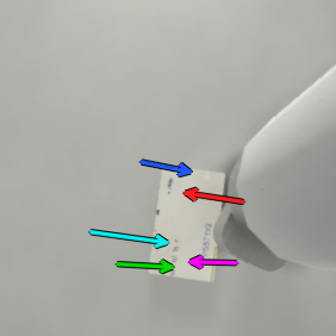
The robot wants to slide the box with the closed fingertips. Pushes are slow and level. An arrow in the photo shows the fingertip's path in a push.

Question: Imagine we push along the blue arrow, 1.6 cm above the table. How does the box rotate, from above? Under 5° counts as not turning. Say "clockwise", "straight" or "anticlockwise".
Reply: clockwise
